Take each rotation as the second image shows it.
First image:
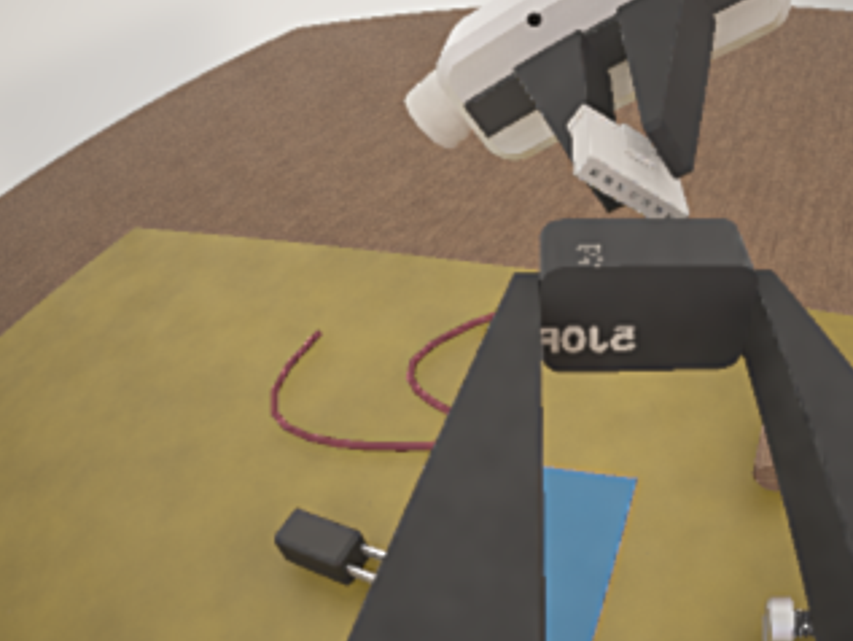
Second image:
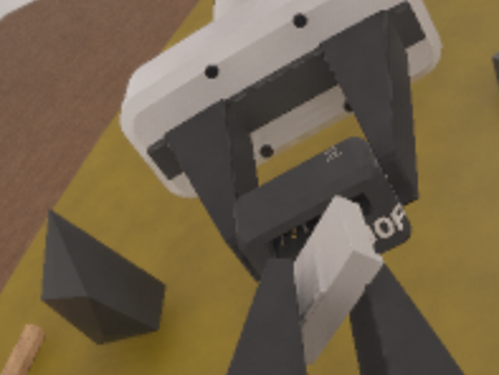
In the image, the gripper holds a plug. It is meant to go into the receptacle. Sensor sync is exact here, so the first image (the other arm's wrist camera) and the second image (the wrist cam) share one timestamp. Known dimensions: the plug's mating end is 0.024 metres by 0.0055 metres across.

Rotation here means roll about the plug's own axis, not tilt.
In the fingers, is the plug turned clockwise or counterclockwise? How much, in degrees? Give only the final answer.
24° clockwise
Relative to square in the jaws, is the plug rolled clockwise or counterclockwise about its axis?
Clockwise
